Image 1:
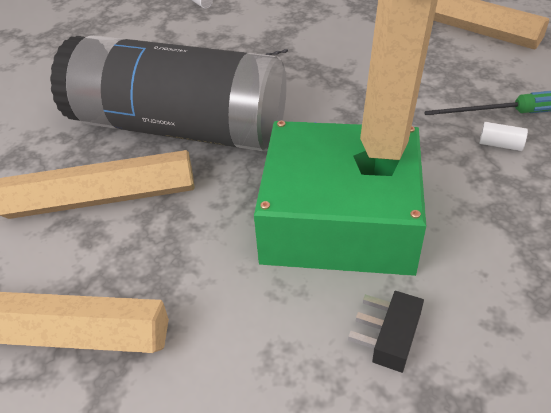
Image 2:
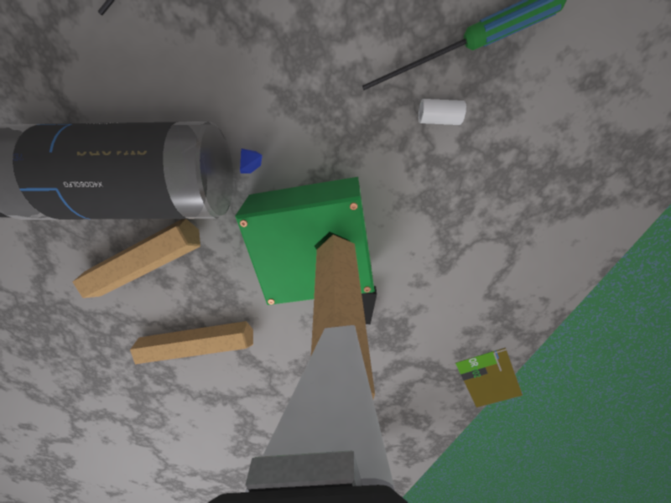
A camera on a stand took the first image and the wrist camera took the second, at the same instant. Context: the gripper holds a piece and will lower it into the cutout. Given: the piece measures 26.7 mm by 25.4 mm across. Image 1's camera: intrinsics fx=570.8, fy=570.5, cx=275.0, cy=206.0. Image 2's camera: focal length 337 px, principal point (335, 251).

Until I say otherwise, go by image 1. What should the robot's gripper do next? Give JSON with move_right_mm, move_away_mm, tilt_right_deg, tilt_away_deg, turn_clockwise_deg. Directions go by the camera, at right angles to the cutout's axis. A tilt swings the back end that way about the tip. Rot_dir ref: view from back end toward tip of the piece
{"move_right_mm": -3.0, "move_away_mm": -2.7, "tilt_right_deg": -2, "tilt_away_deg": 0, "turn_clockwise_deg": 0}
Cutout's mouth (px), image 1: (376, 161)
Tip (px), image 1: (383, 146)
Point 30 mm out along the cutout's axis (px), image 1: (381, 118)
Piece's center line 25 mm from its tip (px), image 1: (390, 110)
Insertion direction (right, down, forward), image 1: [0.05, 0.70, 0.71]
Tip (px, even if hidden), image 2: (336, 251)
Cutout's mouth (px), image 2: (333, 248)
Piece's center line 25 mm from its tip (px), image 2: (337, 271)
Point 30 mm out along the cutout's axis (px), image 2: (331, 271)
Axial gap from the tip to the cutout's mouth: 9.1 mm
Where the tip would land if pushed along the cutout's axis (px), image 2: (336, 244)
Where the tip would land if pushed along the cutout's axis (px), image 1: (382, 159)
